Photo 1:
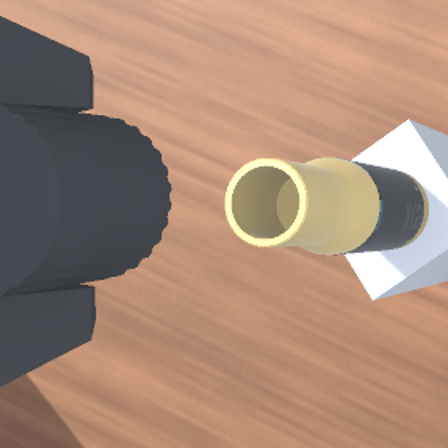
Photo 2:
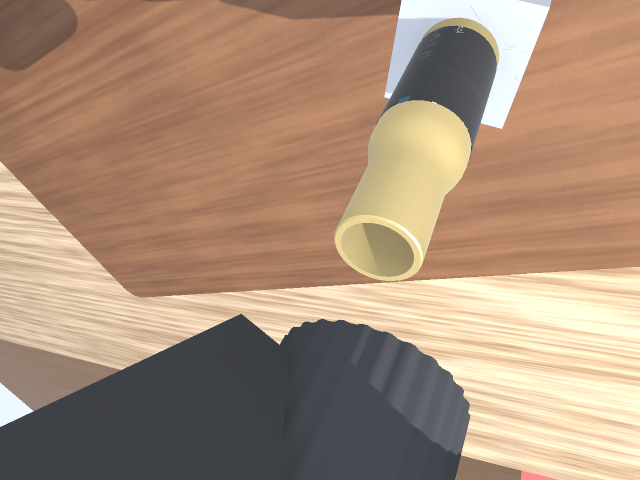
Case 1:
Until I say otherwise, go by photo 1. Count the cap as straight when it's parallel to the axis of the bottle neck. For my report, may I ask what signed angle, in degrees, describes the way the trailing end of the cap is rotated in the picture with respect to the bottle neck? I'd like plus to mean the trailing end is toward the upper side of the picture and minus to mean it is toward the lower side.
-3°
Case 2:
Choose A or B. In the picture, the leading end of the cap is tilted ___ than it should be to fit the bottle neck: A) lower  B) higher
B
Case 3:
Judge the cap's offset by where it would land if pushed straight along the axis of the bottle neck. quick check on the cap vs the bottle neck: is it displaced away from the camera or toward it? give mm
away from the camera, 10.0 mm
